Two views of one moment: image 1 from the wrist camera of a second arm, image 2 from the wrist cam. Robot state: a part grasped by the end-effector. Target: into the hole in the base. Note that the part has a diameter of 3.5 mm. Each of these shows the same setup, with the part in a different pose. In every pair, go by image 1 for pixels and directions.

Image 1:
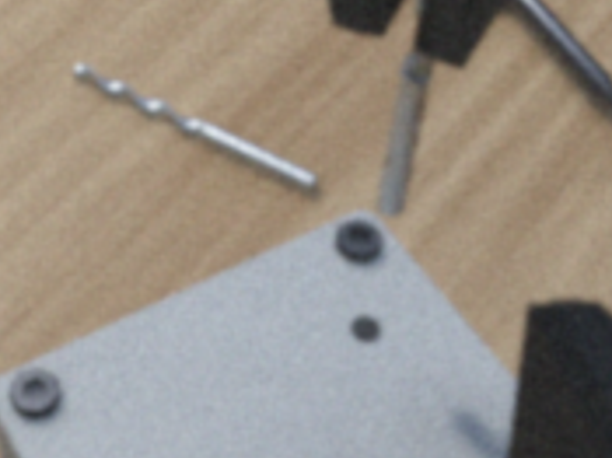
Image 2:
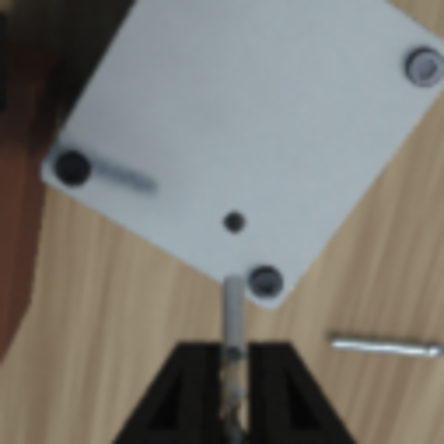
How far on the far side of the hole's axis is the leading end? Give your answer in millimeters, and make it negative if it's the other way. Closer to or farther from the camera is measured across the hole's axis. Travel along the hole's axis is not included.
0.0
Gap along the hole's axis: 26.4 mm

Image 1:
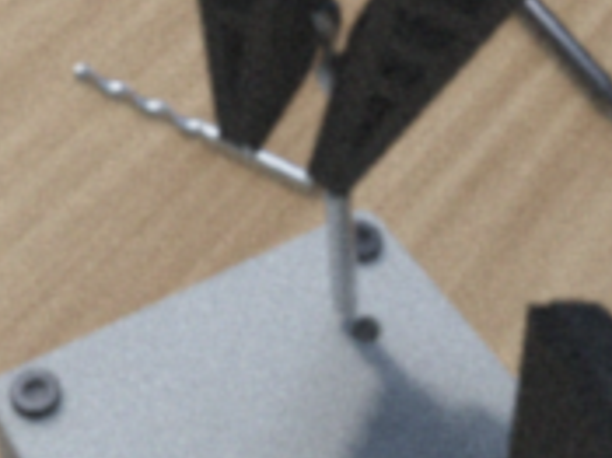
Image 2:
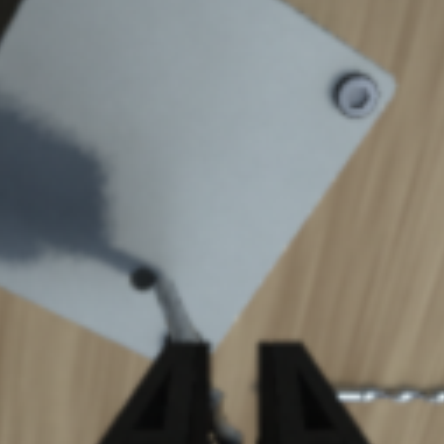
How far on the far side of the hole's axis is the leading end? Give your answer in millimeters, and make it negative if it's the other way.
0.9
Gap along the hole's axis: 2.6 mm
